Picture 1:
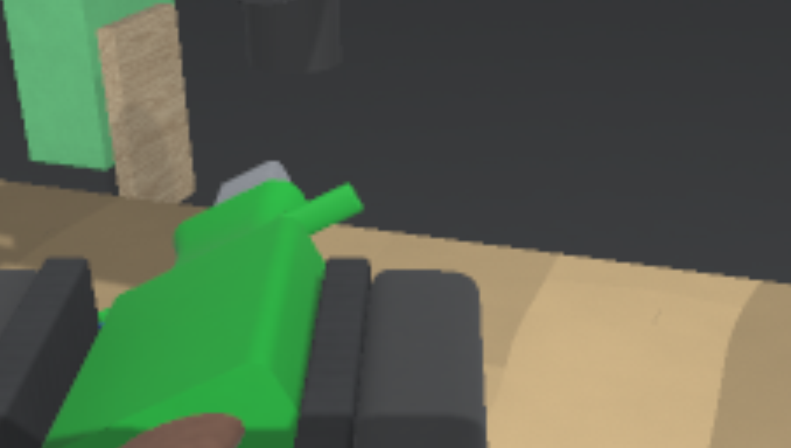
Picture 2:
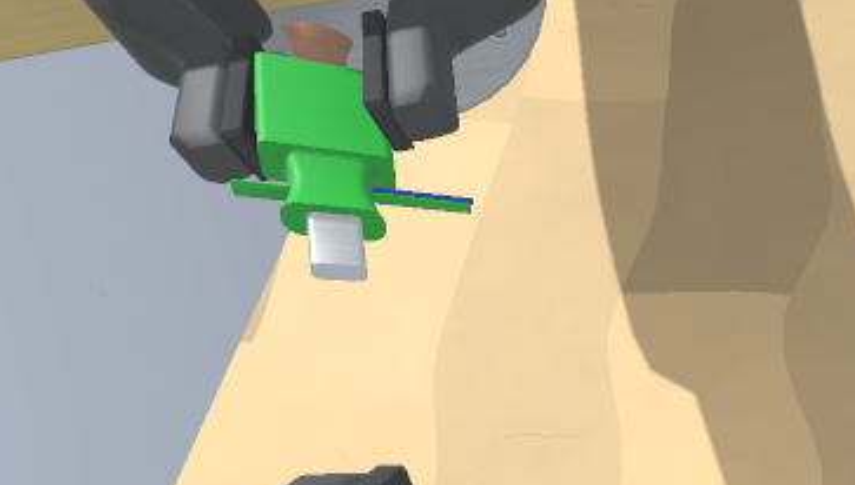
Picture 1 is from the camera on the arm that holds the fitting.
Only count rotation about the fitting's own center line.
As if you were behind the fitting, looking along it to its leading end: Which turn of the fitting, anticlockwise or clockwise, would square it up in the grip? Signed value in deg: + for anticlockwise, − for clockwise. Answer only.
-26
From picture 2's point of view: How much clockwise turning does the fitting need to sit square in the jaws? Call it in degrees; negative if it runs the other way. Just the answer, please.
-26
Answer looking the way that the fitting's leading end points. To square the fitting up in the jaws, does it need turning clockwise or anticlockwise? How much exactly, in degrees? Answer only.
26 deg clockwise
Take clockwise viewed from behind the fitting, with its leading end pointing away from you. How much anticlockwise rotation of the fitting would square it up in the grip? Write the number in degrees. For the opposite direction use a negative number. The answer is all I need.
-26
